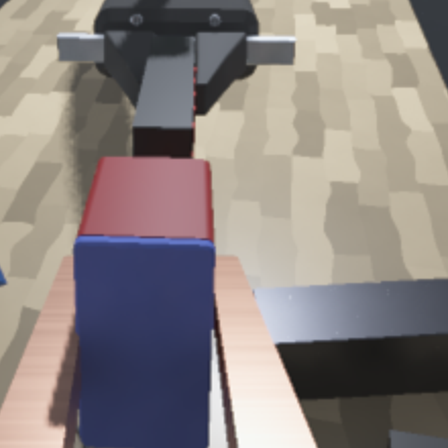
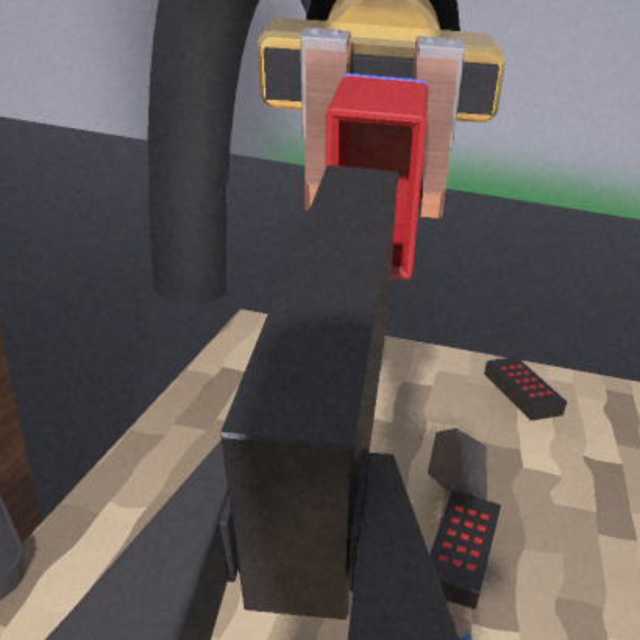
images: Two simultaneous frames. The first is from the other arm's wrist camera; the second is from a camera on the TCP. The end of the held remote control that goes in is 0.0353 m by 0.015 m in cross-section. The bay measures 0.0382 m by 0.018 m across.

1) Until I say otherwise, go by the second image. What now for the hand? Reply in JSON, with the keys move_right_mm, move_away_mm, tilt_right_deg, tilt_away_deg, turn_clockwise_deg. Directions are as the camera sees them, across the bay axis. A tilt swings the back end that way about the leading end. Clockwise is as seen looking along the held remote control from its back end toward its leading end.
{"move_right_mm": 0.7, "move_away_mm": 0.5, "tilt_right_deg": 0, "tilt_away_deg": 0, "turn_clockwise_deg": 0}
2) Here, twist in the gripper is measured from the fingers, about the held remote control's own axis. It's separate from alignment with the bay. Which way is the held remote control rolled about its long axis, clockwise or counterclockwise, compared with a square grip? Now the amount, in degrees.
0°
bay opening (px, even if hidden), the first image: (154, 247)
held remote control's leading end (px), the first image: (161, 190)
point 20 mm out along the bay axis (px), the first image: (158, 202)
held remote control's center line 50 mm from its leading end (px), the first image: (169, 115)
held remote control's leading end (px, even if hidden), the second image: (360, 243)
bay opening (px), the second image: (371, 201)
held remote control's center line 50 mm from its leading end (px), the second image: (328, 381)
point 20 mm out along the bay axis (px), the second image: (364, 236)
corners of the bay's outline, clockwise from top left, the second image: (338, 122), (413, 129), (401, 270), (336, 264)
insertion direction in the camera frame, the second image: [0.06, -0.62, 0.79]
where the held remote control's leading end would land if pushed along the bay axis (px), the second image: (369, 199)
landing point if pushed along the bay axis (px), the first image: (156, 245)
